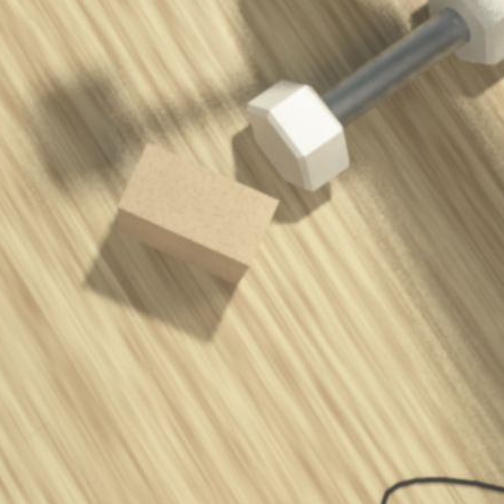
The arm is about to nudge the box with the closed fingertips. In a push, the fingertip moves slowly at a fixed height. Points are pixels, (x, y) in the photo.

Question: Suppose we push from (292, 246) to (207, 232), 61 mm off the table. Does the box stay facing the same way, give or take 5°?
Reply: No

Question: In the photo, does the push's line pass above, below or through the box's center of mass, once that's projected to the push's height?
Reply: Below it

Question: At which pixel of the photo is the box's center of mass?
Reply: (194, 216)

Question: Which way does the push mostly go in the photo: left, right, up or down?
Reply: left
